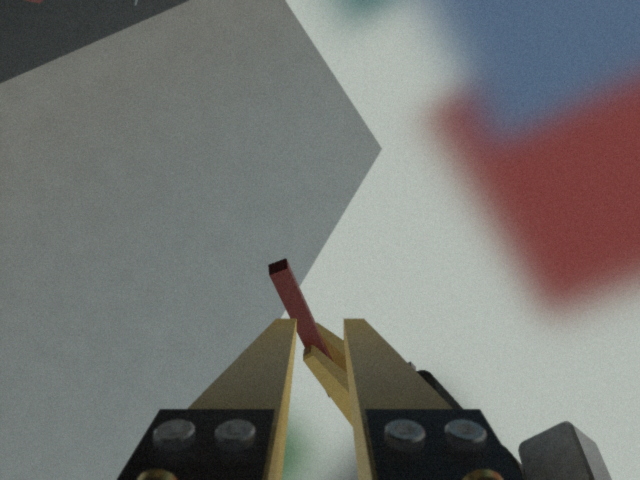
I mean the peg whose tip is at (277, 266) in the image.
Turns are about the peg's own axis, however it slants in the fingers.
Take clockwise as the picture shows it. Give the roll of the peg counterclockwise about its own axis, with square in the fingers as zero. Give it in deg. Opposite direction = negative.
+13.2
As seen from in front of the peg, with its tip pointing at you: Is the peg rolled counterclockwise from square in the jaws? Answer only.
Yes
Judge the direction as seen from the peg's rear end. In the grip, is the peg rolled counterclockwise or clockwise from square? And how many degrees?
Clockwise, 13.2°
